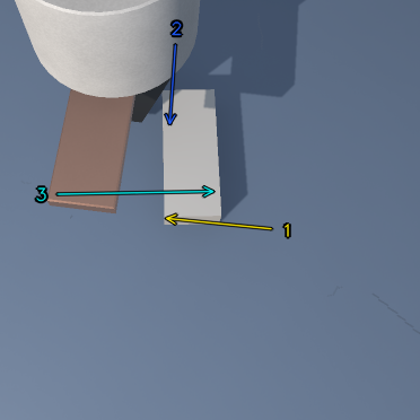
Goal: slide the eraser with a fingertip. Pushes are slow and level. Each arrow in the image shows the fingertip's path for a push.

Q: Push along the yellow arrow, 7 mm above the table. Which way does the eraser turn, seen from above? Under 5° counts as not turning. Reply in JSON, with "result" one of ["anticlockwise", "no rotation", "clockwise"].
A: {"result": "clockwise"}
